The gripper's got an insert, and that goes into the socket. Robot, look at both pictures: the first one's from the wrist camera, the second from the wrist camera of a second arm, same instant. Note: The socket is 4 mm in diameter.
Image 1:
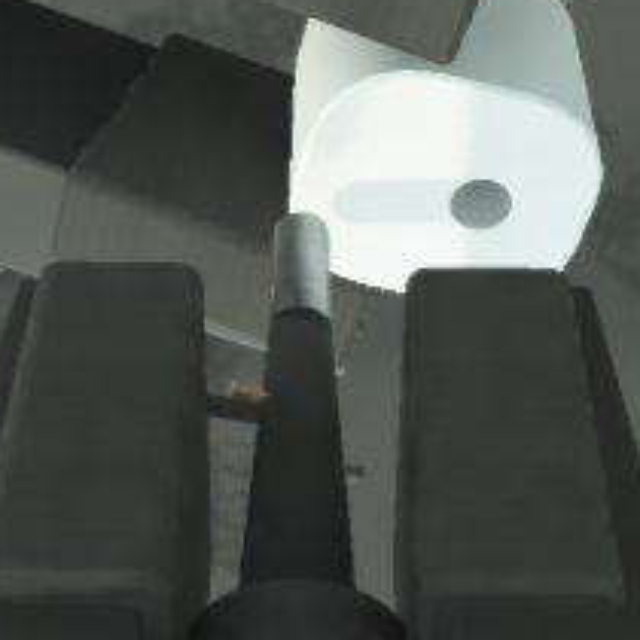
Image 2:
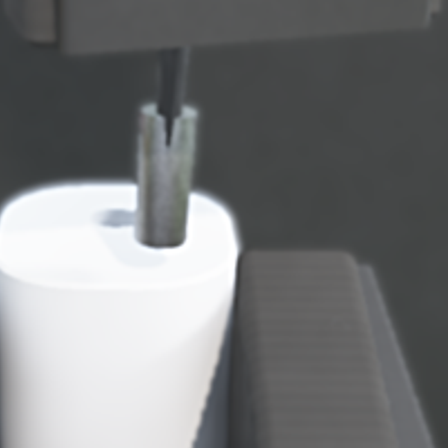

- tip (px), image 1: (301,231)
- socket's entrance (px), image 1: (480,204)
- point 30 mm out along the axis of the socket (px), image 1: (519,559)
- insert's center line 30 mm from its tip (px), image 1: (297,624)
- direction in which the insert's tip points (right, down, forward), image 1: [0.00, -0.62, 0.79]
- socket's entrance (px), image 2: (115,217)
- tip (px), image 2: (160,240)
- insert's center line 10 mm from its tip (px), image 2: (170,91)
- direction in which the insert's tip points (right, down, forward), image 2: [-0.05, 0.95, 0.32]
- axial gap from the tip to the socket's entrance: 0.28 cm
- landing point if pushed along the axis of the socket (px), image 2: (159,279)
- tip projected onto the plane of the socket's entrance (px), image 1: (302,205)

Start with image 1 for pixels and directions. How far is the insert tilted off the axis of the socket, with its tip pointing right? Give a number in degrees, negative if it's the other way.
-1

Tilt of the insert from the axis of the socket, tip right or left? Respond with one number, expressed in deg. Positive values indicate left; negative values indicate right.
1

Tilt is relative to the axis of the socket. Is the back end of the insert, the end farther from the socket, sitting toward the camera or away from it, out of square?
Away from it

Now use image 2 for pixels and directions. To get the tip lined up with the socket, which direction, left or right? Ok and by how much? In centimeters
left, 0.31 cm

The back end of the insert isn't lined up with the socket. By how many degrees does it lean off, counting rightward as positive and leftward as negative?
+3°

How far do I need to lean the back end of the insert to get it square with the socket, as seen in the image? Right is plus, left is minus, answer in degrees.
-3°
